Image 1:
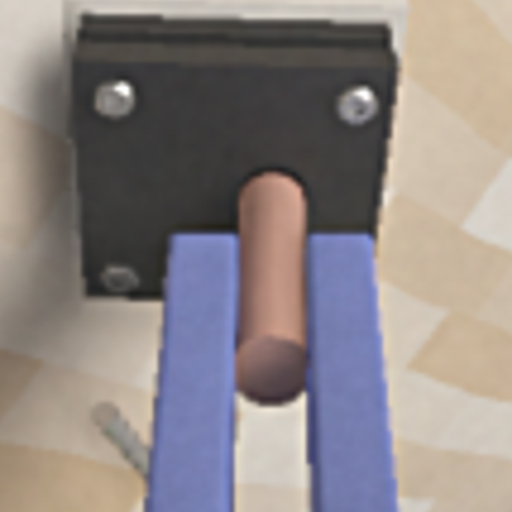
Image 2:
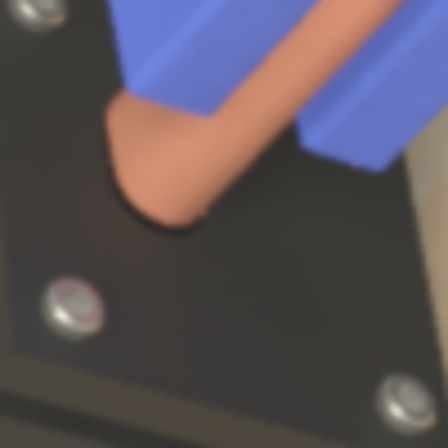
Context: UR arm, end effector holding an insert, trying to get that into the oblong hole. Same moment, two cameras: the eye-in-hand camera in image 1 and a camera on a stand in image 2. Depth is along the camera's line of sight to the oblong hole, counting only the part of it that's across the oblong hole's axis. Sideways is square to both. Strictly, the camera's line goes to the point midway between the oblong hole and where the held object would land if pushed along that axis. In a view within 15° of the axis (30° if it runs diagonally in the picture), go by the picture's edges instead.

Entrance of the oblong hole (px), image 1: (271, 205)
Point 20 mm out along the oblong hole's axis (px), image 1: (278, 304)
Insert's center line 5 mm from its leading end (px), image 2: (188, 124)
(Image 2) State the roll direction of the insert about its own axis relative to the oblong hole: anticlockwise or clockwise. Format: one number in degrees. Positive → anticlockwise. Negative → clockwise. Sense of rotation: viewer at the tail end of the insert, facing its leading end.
2.9
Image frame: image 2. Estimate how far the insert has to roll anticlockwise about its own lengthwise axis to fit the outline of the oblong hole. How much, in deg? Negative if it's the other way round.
-2.9
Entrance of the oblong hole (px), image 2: (153, 169)
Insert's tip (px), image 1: (271, 211)
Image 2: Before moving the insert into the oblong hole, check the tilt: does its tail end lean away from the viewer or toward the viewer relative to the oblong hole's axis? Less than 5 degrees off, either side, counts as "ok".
ok
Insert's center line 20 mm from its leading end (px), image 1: (271, 310)
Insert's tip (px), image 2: (154, 159)
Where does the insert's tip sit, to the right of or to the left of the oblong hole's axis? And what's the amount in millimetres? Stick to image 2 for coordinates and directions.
0.5 mm left
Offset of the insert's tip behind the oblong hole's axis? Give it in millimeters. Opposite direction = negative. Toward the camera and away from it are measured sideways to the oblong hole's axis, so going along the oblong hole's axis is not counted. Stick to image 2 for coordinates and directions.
0.6
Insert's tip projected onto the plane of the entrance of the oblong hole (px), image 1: (271, 209)
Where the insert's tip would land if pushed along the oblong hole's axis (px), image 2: (152, 162)
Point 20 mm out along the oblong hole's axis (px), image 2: (280, 22)
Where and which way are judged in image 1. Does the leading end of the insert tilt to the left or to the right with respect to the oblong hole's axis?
Right
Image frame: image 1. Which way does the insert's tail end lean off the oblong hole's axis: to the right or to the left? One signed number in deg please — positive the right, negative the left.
-2.6
